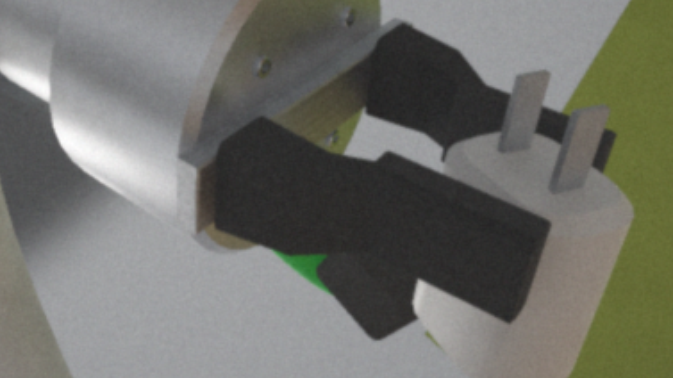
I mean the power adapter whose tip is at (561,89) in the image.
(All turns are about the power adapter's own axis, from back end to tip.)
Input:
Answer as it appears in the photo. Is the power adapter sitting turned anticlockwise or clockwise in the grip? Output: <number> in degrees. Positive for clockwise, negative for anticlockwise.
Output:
29
